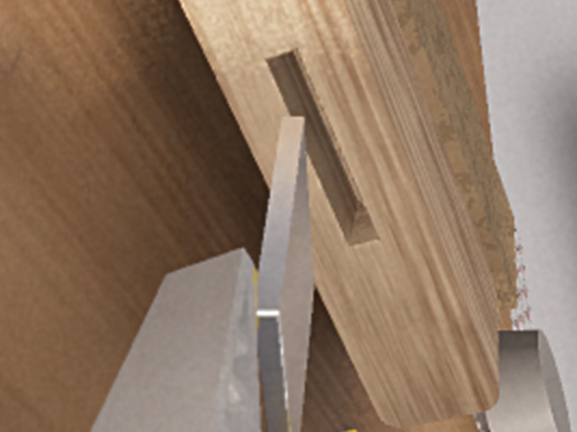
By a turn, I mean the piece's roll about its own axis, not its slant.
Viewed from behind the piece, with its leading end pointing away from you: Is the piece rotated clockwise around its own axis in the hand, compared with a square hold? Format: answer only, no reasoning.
Yes

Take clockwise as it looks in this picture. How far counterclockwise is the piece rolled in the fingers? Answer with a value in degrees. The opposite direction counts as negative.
-21

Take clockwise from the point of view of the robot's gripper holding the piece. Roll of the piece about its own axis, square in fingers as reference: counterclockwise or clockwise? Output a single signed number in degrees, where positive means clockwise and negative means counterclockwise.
21

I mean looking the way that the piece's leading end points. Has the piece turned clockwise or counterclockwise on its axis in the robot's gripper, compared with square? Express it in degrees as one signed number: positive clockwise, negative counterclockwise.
21
